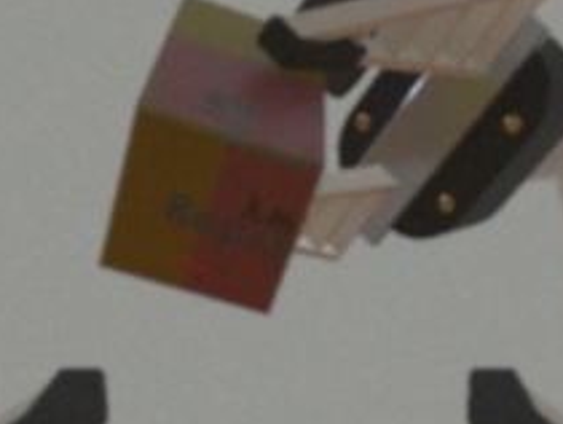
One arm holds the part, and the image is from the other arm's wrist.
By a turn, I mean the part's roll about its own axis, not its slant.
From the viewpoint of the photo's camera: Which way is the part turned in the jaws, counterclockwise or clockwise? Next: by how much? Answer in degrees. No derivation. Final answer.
Counterclockwise, 14 deg
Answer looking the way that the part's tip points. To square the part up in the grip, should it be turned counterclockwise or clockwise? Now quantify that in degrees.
Counterclockwise, 14 deg
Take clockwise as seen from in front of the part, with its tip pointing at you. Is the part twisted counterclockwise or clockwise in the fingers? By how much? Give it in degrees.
Counterclockwise, 14 deg
